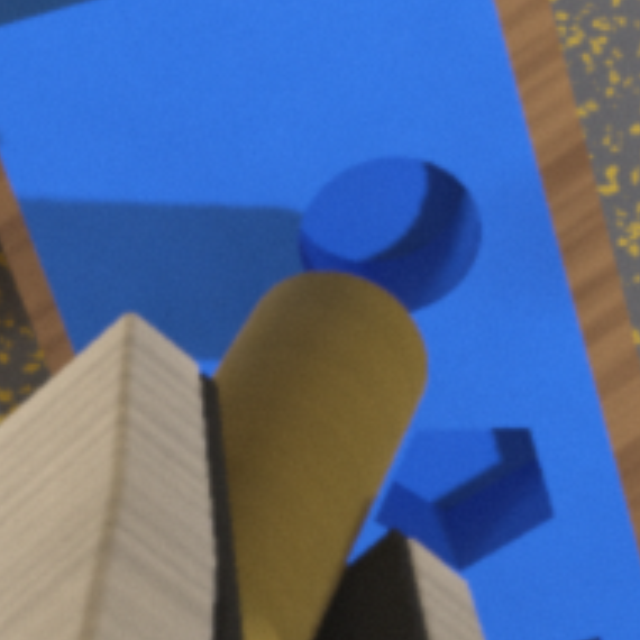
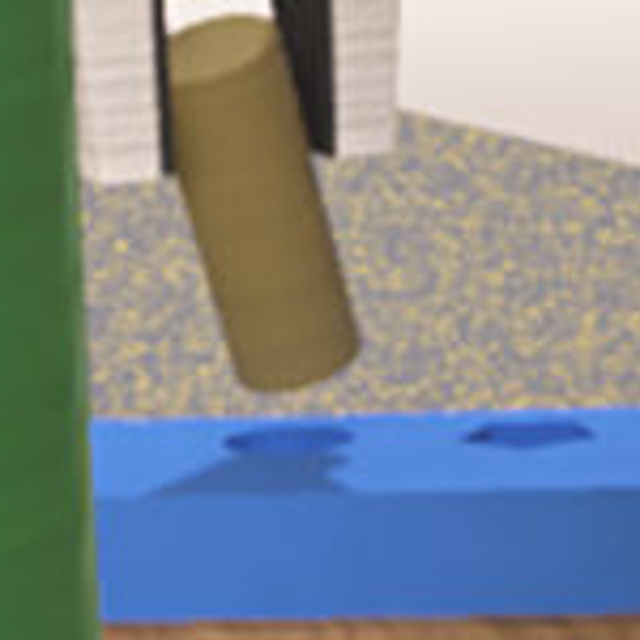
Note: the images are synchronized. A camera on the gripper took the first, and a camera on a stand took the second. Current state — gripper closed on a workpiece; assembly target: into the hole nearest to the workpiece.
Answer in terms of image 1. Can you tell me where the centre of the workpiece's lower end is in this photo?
[336, 356]
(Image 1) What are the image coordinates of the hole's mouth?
[390, 237]
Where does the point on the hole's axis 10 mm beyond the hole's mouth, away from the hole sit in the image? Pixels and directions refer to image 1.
[404, 296]
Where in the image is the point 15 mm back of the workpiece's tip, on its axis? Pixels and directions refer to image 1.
[289, 444]
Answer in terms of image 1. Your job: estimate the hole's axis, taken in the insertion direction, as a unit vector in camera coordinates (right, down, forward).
[-0.11, -0.40, 0.91]
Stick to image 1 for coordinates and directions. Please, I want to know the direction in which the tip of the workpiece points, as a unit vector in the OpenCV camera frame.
[0.26, -0.31, 0.91]
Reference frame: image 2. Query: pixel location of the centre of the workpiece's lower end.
[298, 357]
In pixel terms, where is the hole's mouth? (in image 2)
[288, 439]
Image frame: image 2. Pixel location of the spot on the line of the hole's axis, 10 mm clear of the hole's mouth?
[285, 363]
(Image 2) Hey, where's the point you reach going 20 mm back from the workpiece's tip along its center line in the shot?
[259, 221]
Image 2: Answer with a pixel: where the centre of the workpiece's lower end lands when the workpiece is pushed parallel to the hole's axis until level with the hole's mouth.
[301, 451]
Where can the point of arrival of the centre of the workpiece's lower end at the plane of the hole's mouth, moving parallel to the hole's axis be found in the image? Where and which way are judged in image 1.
[322, 281]
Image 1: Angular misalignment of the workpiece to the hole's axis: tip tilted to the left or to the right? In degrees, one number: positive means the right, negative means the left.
20
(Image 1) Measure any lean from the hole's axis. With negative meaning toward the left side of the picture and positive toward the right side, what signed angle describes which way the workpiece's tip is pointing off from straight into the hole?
+20°
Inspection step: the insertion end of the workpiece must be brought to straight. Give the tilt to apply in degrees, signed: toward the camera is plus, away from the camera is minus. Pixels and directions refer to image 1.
9°
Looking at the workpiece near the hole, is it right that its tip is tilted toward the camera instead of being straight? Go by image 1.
No
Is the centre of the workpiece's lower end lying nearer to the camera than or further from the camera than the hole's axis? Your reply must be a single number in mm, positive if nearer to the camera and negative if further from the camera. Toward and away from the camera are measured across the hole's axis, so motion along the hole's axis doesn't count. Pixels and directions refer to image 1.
-3
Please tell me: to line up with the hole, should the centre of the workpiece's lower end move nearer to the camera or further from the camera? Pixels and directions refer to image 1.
nearer
